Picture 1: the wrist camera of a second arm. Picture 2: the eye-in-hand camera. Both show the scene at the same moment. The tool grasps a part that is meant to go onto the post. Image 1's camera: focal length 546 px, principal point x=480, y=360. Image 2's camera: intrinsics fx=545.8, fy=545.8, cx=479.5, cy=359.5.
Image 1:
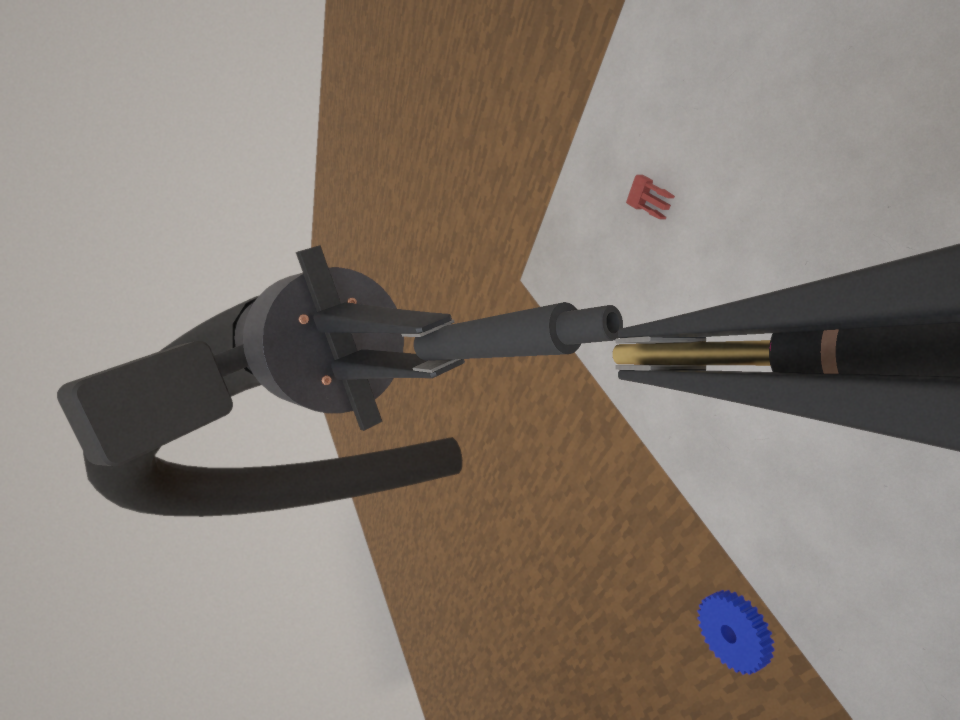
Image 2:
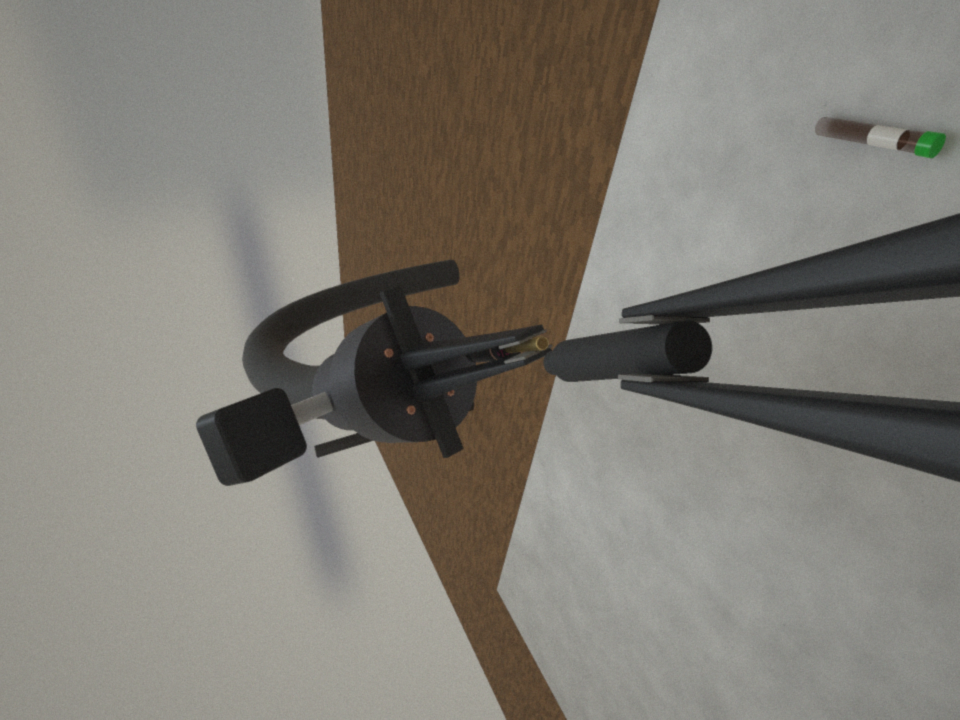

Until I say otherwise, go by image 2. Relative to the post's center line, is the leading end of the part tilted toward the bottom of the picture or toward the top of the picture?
Down

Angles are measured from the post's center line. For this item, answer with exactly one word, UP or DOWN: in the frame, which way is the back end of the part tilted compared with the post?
UP

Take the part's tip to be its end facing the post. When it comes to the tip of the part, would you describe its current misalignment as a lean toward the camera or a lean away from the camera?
Away

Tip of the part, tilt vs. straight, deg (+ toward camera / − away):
-3°

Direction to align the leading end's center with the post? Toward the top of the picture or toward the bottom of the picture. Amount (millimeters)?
Up, 8.1 mm

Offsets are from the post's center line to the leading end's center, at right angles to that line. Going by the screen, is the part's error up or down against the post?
The error is down on the screen.

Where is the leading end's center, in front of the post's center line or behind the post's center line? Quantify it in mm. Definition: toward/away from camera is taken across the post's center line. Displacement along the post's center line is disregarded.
Behind, 3.6 mm

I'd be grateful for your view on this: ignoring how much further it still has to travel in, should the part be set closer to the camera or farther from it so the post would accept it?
closer
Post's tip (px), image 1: x=617, y=354
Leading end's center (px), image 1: x=612, y=322
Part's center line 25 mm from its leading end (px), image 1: x=546, y=330
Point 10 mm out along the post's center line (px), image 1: x=589, y=354
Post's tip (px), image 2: x=542, y=343
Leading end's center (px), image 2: x=554, y=362
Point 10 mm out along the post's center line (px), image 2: x=552, y=342
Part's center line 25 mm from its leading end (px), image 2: x=579, y=359
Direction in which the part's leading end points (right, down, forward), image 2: [-0.21, 0.05, 0.98]
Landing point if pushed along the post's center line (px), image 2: x=552, y=362
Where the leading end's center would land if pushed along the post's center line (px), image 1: x=620, y=322

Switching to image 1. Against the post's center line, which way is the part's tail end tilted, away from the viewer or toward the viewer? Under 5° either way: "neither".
neither

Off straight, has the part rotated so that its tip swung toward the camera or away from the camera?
Away from the camera

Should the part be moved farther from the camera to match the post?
No

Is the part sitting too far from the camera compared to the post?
Yes
